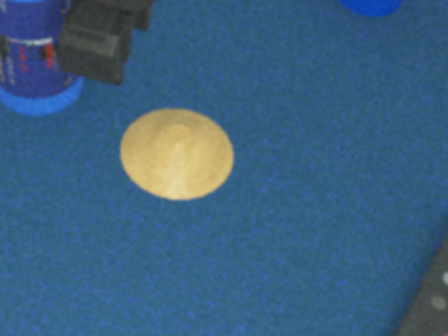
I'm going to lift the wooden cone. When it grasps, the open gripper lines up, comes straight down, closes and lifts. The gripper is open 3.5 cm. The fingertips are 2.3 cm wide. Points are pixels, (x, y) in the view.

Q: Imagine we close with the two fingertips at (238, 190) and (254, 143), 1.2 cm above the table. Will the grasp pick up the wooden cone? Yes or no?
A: No
